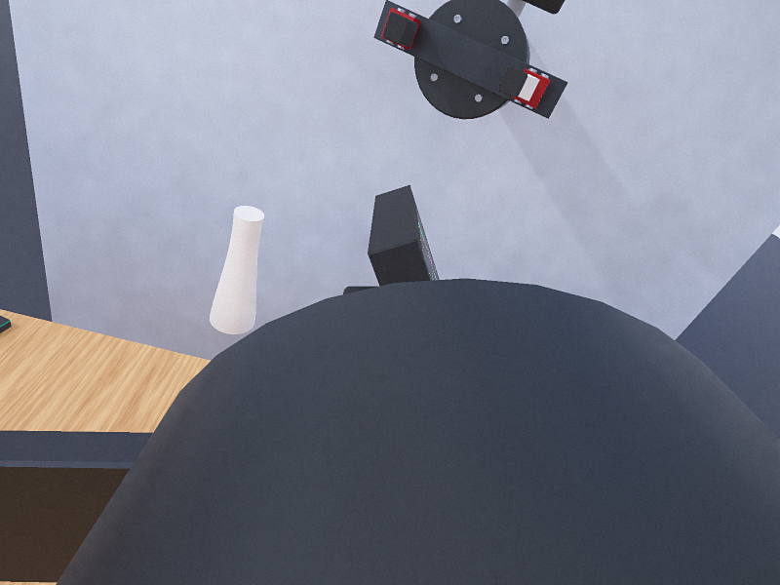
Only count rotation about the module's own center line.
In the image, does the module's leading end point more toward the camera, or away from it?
Away
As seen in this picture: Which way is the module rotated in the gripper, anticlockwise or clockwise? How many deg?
Anticlockwise, 19 degrees
